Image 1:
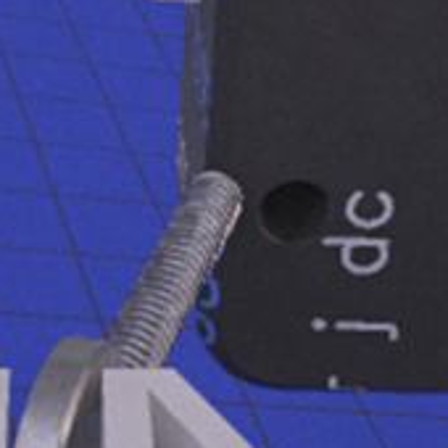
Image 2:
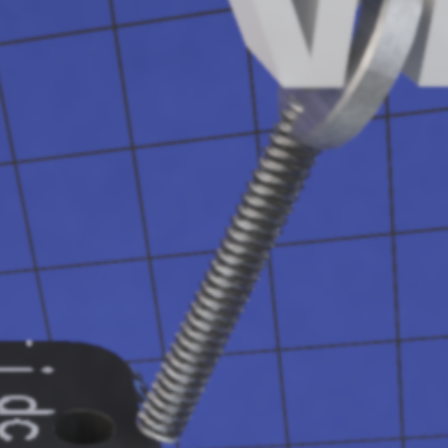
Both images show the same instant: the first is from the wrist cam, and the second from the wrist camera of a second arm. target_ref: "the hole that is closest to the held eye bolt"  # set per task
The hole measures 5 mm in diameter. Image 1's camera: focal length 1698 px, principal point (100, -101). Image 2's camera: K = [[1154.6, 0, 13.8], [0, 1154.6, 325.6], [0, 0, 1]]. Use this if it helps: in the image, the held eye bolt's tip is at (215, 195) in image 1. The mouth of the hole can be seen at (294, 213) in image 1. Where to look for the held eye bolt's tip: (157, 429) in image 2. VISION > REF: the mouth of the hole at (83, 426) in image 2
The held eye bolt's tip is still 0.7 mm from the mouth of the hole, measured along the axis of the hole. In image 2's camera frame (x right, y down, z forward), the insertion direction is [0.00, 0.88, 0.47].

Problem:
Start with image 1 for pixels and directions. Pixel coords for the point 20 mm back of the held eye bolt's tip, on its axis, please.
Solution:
(137, 347)
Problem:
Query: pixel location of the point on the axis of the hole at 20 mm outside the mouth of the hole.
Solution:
(338, 380)
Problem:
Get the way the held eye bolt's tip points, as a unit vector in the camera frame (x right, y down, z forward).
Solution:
[0.30, -0.30, 0.91]
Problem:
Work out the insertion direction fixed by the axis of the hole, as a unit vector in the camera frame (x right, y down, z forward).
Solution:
[-0.02, -0.33, 0.94]
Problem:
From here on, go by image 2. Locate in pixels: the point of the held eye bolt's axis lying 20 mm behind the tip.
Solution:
(263, 210)
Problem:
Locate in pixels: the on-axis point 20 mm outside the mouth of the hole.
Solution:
(91, 197)
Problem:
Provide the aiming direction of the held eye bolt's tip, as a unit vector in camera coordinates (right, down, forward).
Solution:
[-0.33, 0.83, 0.45]
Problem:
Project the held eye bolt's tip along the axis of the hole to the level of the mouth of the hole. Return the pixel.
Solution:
(157, 437)
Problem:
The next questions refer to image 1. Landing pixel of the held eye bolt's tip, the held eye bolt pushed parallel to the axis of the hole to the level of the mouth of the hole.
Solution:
(215, 190)
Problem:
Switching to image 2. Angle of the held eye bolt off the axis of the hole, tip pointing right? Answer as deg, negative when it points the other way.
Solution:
-19
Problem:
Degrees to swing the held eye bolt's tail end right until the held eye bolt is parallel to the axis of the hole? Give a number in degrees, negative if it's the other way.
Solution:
-19
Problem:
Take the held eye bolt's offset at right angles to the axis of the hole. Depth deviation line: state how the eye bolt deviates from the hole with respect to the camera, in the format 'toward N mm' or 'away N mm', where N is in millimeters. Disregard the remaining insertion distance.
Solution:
toward 0.9 mm
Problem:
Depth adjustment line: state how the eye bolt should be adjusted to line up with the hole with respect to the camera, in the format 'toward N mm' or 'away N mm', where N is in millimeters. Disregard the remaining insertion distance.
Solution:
away 0.9 mm
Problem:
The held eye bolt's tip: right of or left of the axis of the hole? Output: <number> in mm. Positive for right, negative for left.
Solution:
6.0
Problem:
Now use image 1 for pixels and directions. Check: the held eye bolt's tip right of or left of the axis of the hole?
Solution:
Left
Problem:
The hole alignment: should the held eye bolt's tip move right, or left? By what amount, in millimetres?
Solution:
Right, 5.2 mm
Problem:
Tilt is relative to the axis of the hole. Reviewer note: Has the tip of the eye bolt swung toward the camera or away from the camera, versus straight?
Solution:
The tip has swung 5° away from the camera.
